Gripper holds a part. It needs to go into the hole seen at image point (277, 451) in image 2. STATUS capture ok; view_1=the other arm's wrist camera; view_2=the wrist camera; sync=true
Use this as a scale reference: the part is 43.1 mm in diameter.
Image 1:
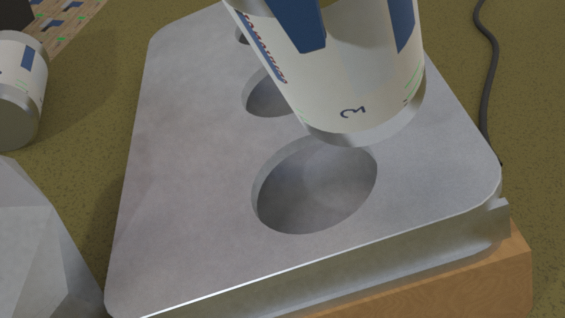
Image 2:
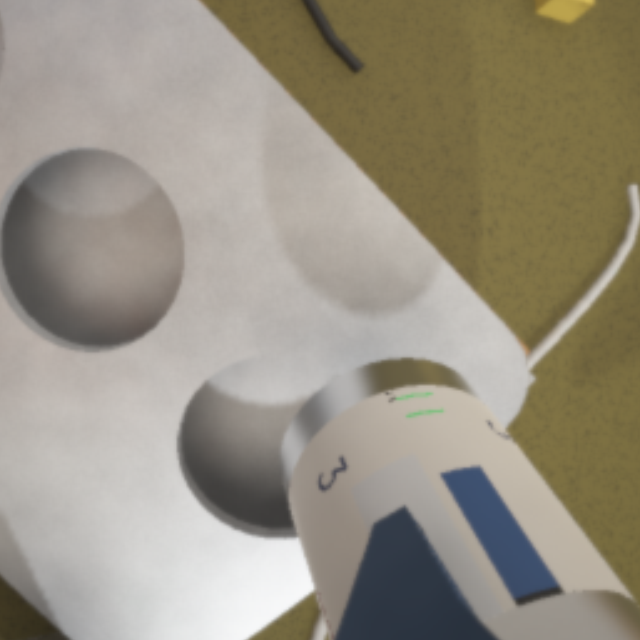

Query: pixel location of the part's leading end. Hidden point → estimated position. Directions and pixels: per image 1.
(358, 89)

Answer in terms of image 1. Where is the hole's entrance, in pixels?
(311, 178)

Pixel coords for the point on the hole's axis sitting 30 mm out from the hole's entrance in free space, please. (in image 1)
(284, 124)

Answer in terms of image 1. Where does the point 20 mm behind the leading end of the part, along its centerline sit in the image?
(345, 54)

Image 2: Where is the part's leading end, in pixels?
(382, 443)

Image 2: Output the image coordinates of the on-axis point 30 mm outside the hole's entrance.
(272, 501)

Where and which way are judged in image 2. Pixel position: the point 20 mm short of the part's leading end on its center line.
(414, 506)

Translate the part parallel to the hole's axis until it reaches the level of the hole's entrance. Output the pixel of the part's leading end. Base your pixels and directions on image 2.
(369, 392)

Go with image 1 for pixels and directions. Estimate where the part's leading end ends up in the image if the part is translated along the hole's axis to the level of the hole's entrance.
(382, 162)

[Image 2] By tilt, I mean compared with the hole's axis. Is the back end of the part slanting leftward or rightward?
It slants rightward.

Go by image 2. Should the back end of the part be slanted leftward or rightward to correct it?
It should be slanted leftward.

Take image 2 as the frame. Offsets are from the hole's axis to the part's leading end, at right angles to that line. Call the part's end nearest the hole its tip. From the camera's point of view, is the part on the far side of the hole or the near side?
The near side

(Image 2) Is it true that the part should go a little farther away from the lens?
Yes

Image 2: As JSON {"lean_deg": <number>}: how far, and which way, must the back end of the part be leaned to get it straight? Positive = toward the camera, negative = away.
{"lean_deg": 17}

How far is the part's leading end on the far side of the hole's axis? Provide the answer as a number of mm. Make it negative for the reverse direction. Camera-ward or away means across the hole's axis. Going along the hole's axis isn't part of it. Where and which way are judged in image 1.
-5.8

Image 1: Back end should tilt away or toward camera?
away

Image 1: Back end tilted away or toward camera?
toward
